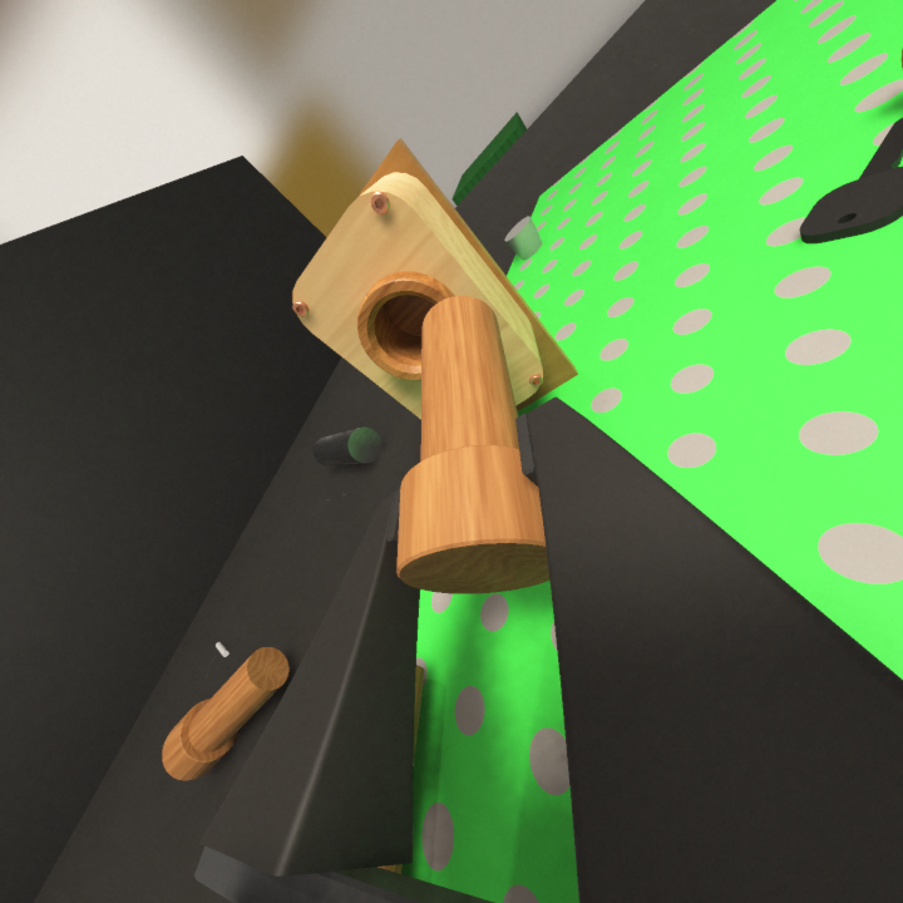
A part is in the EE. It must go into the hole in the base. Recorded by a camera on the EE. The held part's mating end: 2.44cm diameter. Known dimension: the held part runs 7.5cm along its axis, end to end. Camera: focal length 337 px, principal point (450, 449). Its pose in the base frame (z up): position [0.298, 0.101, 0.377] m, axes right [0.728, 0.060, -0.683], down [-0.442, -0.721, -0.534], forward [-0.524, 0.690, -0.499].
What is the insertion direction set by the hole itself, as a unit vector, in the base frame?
[-0.01, 1.00, 0.00]
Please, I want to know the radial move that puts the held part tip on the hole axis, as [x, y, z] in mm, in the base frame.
[-14.6, -0.2, 8.7]
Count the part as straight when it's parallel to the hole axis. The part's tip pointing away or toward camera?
toward
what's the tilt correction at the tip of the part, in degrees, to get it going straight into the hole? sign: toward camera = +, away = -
-7°
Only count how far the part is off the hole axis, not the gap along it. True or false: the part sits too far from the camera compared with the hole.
False
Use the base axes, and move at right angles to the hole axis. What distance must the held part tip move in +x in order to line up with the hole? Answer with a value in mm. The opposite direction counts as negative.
-14.6
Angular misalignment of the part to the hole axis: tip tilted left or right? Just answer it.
left
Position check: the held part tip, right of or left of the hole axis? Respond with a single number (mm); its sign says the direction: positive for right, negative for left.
+15.6
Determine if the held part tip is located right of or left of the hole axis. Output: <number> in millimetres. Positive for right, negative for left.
+15.6
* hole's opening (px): (410, 335)
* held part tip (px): (460, 332)
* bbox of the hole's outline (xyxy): [373, 297, 448, 368]
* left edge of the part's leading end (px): (422, 326)
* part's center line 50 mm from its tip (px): (473, 462)
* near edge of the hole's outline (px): (415, 298)
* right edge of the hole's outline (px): (447, 343)
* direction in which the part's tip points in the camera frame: [-0.05, -0.81, 0.58]
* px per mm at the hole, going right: 3.0
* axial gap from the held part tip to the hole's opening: 3.6 mm
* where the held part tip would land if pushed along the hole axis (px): (460, 326)
